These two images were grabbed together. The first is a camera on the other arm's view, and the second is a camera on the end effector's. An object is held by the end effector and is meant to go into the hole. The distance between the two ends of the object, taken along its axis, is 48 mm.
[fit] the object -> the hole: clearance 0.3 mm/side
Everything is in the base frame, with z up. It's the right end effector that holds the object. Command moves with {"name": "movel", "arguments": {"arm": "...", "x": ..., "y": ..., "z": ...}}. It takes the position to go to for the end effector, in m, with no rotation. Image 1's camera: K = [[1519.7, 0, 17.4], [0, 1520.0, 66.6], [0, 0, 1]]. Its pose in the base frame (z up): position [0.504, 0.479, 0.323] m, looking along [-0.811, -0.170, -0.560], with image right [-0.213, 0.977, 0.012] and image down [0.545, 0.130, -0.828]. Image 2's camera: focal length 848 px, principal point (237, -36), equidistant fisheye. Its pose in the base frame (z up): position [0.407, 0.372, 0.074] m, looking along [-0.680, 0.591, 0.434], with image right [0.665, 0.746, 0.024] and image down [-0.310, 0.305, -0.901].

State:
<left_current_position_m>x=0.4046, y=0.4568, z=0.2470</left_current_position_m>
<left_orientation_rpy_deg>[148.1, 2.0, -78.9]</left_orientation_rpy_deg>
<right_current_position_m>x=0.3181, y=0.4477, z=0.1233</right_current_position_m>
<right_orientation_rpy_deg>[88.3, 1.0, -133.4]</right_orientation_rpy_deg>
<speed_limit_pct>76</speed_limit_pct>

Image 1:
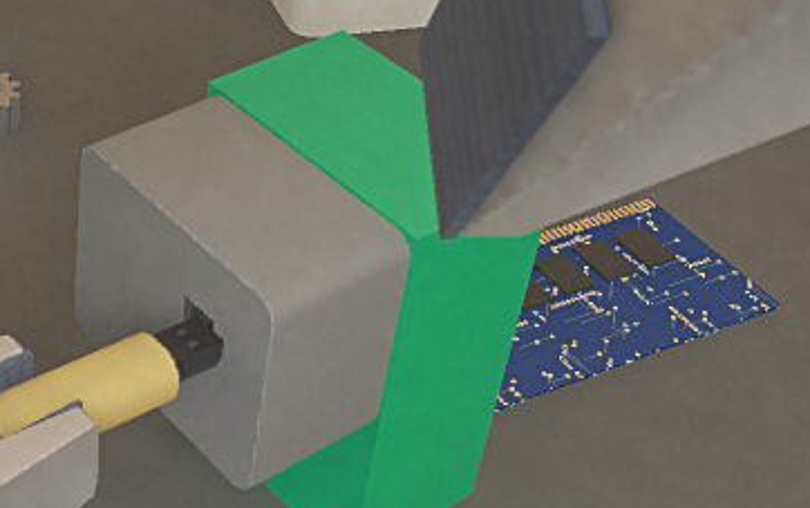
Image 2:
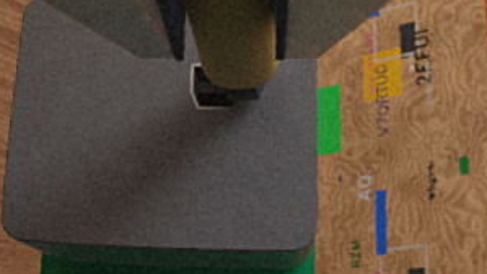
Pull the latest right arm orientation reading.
[88.3, 1.0, -133.4]
